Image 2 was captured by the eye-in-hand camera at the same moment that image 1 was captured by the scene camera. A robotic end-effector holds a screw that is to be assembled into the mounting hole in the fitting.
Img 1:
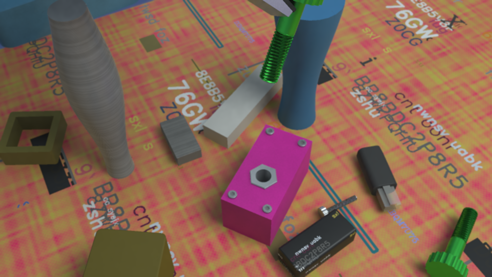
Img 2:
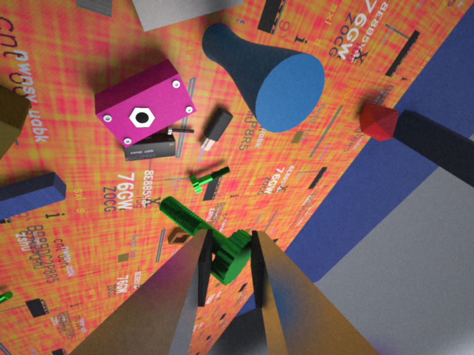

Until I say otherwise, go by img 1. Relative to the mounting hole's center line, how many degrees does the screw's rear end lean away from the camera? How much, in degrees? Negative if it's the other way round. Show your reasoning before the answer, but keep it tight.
If it were straight, the screw would be seen about 45° from end-on
It's seen about 67° from end-on
Its rear end leans 67 - 45 = 22° farther from the camera, so its tip points closer to the camera
Final answer: 22

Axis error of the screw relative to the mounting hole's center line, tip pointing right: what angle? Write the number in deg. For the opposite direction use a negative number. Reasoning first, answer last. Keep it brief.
Tip at [268, 78]
30 mm back along its center line: [287, 23]
If it were straight, that would be at [269, 32]
The difference has a component of 18.0 px right
At about 2.14 px/mm, that's 18.0 / 2.14 = 8.4 mm
Its rear end leans asin(8.4 / 30) = 16° that way, so its tip points left
Final answer: -16

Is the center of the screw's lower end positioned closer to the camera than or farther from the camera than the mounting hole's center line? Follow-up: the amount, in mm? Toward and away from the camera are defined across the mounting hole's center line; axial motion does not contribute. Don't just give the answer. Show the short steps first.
Img 1: tip at [268, 78], mounting hole at [263, 175]
Img 2: tip at [166, 203], mounting hole at [142, 117]
Let g be the gap along the axis, d the offset away from img 1's camera, and s the offset to the right in img 1
s ≈ 1.0 mm
In img 1 it looks 48.7 mm out along the axis: 0.57 g + 0.82 d = 48.7
In img 2 it looks 45.8 mm out along the axis: 0.48 g - 0.57 d + 0.67 s = 45.8
Solving: g = 90.1 mm, d = -3.3 mm
Final answer: Closer, 3.3 mm
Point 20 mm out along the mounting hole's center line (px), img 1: [263, 157]
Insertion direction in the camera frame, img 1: [0.01, 0.62, 0.78]
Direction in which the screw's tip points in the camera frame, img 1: [-0.29, 0.82, 0.49]
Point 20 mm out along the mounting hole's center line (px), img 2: [146, 131]
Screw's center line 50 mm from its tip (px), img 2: [238, 259]
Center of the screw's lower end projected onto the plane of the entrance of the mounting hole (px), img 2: [141, 121]
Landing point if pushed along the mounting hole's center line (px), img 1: [264, 179]

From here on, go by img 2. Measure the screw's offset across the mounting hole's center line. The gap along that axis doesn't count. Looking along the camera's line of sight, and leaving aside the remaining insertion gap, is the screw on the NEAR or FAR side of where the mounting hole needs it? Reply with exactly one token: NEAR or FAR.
FAR

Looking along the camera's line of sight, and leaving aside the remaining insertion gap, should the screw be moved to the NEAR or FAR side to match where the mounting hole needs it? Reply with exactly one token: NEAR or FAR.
NEAR
